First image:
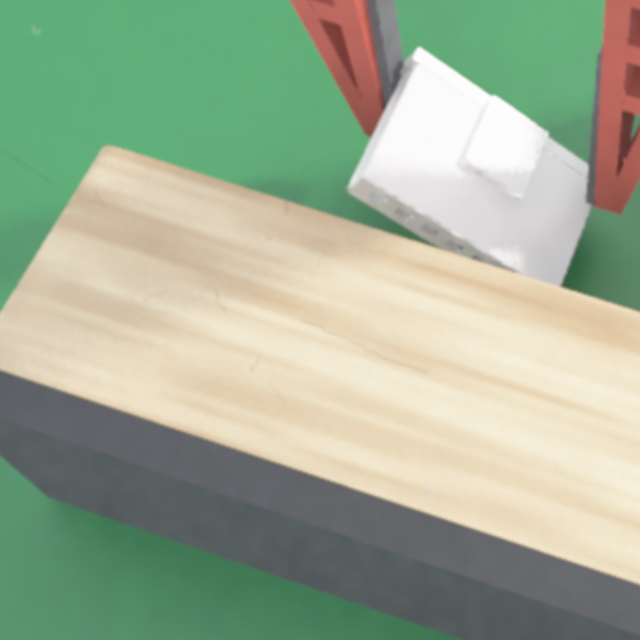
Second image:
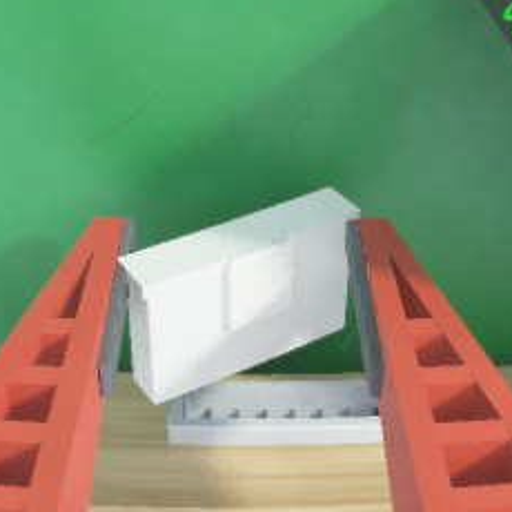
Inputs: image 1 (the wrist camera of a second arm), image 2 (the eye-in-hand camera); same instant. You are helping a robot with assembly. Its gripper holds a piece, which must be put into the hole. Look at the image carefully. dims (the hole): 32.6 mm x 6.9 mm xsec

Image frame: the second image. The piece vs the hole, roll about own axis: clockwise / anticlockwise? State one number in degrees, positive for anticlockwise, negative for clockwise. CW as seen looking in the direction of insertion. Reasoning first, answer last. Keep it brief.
Across its leading end, its midline runs from (143, 392) to (332, 316)
Matched to the hole, that would run from (131, 351) to (353, 352)
So it's rolled about 32° anticlockwise
Final answer: 32
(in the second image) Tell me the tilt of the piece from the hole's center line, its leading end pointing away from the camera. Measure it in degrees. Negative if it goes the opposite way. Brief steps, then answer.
Leading end at (242, 353)
20 mm back along its center line: (243, 243)
If it were straight, that would be at (242, 240)
The difference has a component of 3.3 px nearer to the camera
At about 3.99 px/mm, that's 3.3 / 3.99 = 0.8 mm
Its back end leans asin(0.8 / 20) = 2° that way, so its leading end points further from the camera
Final answer: 2
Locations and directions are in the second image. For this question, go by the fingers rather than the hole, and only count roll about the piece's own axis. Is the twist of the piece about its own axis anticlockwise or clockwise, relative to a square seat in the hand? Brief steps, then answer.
Across its leading end, its midline runs from (143, 392) to (332, 316)
Square in the fingers, that would run from (131, 351) to (353, 352)
So it's rolled about 32° anticlockwise
Final answer: anticlockwise
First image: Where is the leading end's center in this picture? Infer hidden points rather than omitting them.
(454, 245)
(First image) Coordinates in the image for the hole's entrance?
(482, 308)
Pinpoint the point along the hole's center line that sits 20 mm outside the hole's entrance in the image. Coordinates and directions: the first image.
(531, 192)
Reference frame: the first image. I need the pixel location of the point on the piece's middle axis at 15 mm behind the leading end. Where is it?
(491, 160)
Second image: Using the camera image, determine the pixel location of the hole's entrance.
(292, 403)
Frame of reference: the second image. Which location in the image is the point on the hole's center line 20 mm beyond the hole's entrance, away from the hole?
(296, 297)
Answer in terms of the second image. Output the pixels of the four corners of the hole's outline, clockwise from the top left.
(184, 388), (398, 385), (404, 415), (182, 418)
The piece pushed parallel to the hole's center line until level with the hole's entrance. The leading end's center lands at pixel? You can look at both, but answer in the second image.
(242, 397)
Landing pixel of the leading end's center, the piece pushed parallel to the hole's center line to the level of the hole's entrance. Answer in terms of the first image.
(431, 296)
